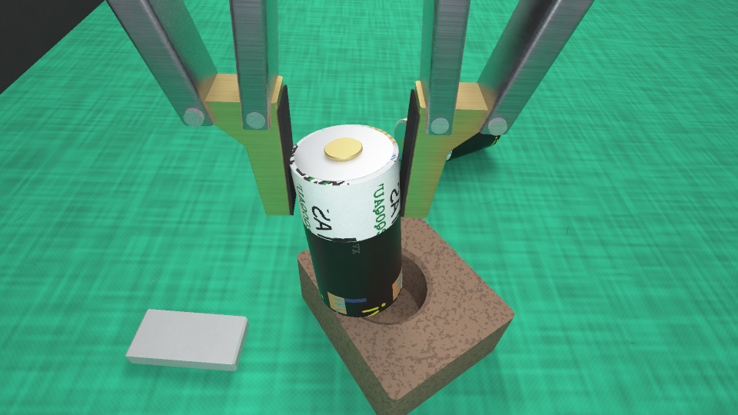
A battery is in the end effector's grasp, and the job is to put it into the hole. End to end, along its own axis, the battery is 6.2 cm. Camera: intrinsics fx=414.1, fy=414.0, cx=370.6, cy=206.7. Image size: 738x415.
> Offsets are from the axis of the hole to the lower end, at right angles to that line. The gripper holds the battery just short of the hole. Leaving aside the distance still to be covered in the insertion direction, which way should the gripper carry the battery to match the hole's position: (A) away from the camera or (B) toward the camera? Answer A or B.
A
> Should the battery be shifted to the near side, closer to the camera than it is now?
No
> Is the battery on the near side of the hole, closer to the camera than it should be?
Yes
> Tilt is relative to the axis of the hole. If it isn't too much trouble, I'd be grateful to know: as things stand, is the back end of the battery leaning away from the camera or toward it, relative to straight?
Away
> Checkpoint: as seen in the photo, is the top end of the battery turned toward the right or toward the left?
left
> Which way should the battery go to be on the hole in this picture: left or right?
right
